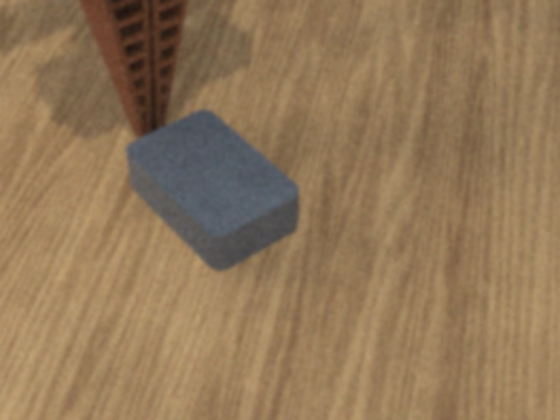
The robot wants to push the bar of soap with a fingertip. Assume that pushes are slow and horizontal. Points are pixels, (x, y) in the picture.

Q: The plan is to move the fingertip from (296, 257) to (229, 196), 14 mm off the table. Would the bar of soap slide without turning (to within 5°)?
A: Yes
